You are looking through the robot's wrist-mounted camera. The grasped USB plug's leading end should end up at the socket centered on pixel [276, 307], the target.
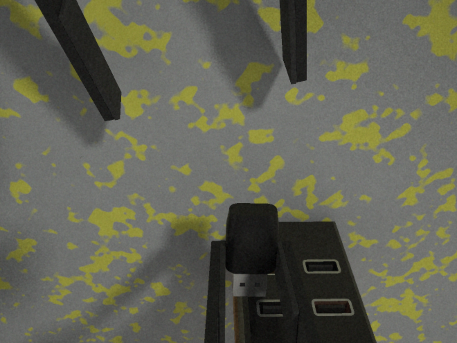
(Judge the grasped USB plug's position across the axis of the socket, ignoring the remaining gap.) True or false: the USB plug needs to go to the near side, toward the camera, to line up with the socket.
True
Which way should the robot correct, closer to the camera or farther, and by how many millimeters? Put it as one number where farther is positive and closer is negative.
-3.0 mm
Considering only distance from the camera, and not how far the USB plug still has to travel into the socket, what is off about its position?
It is too far from the camera
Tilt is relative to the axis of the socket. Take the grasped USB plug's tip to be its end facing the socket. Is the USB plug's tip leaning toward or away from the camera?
It's leaning toward the camera.
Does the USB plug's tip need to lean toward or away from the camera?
It needs to lean away from the camera.
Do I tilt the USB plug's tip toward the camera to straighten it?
No.
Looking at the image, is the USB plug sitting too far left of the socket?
Yes
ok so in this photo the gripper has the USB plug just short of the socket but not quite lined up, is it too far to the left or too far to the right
too far to the left
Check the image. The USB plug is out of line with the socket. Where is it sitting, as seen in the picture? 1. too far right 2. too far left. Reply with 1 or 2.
2
